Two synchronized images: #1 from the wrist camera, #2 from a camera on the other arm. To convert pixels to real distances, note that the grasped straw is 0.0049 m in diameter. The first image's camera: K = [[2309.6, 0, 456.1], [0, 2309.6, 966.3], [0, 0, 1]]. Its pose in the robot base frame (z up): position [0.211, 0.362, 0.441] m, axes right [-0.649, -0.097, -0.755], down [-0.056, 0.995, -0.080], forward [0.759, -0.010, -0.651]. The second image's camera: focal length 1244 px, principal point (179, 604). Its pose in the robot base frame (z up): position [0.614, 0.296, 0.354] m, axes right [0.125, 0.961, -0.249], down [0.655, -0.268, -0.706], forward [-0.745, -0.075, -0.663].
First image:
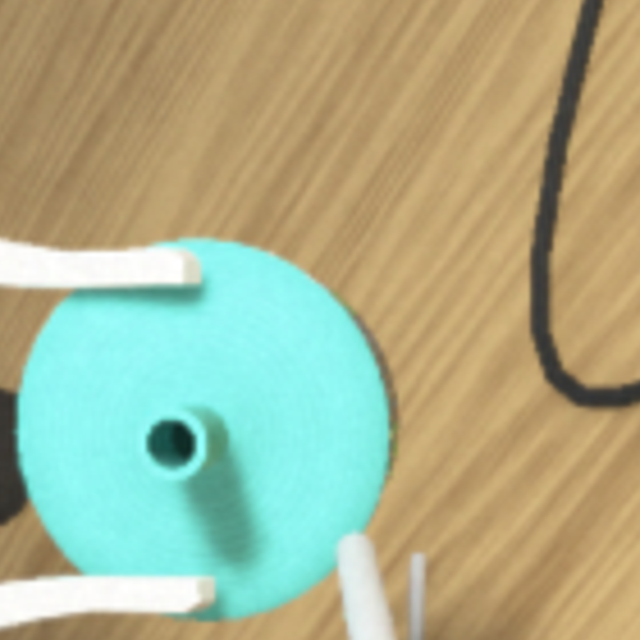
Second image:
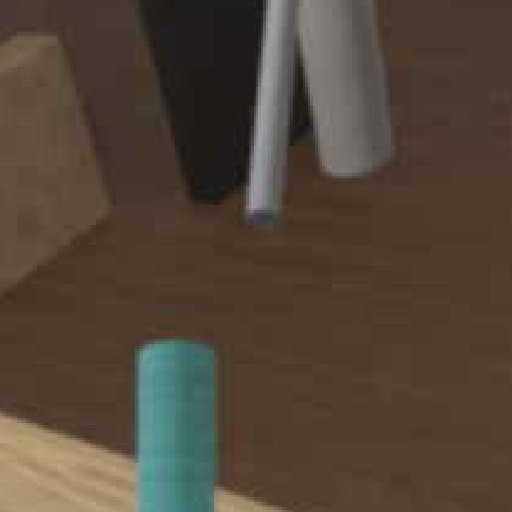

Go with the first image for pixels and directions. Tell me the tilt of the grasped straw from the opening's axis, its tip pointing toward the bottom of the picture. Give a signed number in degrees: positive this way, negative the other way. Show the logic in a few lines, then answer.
Tip at (355, 552)
30 mm back along its center line: (365, 600)
If it were straight, that would be at (344, 574)
The difference has a component of 25.8 px toward the bottom of the picture
At about 9.01 px/mm, that's 25.8 / 9.01 = 2.9 mm
Its back end leans asin(2.9 / 30) = 6° that way, so its tip points toward the top of the picture
Answer: -6
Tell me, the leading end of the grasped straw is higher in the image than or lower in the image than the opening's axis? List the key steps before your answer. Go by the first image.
Tip at (355, 552), opening at (171, 443)
Gap along the axis ≈ 30.2 mm
Pushed straight in, it lands at (364, 535)
Its miss has a component of 91.3 px toward the bottom of the picture
Scale that way ≈ 7.48 px/mm
Offset = 91.3 / 7.48 = 12.2 mm
Answer: lower
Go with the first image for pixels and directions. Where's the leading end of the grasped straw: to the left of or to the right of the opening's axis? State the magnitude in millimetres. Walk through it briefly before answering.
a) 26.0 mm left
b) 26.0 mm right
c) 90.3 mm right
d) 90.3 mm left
Tip at (355, 552), opening at (171, 443)
Gap along the axis ≈ 30.2 mm
Pushed straight in, it lands at (364, 535)
Its miss has a component of 190.9 px right
Scale that way ≈ 7.34 px/mm
Offset = 190.9 / 7.34 = 26.0 mm
Answer: b
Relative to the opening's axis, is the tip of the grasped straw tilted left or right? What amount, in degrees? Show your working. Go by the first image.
Tip at (355, 552)
30 mm back along its center line: (365, 600)
If it were straight, that would be at (344, 574)
The difference has a component of 19.8 px right
At about 8.93 px/mm, that's 19.8 / 8.93 = 2.2 mm
Its back end leans asin(2.2 / 30) = 4° that way, so its tip points left
Answer: left, 4 deg
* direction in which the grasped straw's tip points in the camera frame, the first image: [-0.08, -0.34, 0.94]
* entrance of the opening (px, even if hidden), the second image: (177, 354)
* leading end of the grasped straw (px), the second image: (263, 217)
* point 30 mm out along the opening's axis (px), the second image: (179, 129)
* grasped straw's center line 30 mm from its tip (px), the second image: (280, 40)
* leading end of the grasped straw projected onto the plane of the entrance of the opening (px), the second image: (263, 414)
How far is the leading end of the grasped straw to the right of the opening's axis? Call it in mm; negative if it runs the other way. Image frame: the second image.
+11.6
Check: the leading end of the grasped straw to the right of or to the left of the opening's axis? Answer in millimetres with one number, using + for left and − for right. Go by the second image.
-11.6
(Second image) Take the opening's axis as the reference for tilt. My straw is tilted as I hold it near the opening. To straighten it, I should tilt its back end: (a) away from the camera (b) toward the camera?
b
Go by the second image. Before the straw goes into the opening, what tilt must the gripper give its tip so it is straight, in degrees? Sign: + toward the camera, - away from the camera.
-4°
